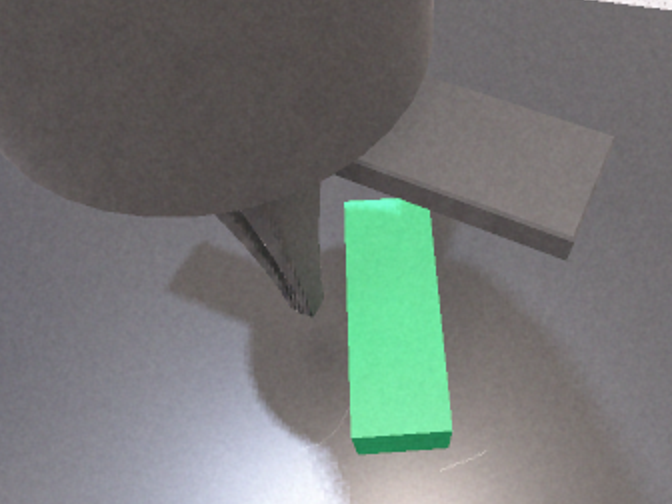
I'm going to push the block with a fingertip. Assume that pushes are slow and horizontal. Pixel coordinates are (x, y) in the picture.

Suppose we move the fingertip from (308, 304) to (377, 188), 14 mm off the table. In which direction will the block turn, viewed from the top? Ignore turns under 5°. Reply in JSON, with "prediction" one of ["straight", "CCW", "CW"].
{"prediction": "CW"}

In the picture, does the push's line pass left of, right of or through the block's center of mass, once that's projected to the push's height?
Left of it

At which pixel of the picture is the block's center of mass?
(394, 320)
